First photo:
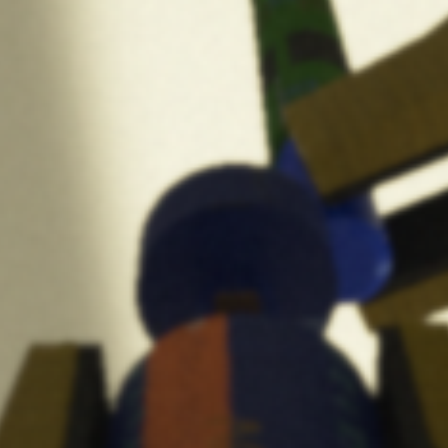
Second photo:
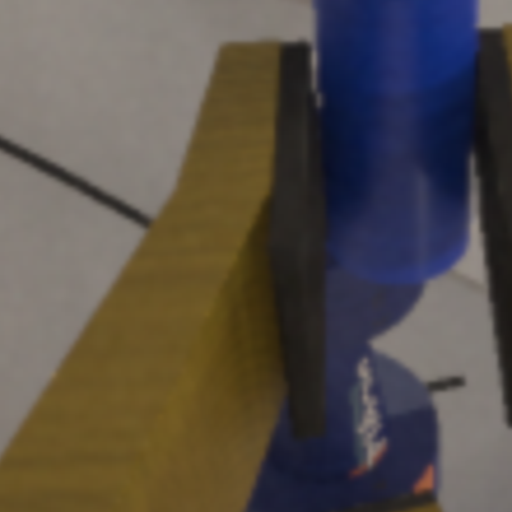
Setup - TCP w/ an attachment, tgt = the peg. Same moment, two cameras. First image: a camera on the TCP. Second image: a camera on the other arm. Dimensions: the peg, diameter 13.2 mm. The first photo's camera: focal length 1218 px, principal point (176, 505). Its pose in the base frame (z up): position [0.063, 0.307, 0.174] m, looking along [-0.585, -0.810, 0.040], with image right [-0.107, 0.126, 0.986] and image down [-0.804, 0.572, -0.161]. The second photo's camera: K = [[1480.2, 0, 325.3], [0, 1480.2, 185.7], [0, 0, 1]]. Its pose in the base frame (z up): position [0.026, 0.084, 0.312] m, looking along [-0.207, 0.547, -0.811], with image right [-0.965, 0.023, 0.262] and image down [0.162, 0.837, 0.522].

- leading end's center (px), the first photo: (233, 251)
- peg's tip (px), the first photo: (341, 270)
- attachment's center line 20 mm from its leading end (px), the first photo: (238, 333)
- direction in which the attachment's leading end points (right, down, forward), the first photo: [0.01, -0.64, 0.77]
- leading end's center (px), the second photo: (305, 181)
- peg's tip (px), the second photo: (398, 247)
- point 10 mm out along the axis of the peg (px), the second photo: (398, 321)
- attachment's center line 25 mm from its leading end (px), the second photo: (317, 350)
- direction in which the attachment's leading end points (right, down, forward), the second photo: [-0.04, -0.74, -0.67]
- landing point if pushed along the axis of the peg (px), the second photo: (304, 165)
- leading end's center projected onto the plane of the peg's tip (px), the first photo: (233, 243)

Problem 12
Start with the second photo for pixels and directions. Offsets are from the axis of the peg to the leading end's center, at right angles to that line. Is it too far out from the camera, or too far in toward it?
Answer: Too far out from the camera, 12.0 mm.

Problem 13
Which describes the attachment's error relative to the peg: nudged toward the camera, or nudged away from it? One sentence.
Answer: It's nudged away from the camera.

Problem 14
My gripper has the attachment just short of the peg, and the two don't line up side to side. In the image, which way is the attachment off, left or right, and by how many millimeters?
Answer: Left, 8.6 mm

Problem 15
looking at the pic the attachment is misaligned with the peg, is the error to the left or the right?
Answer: to the left
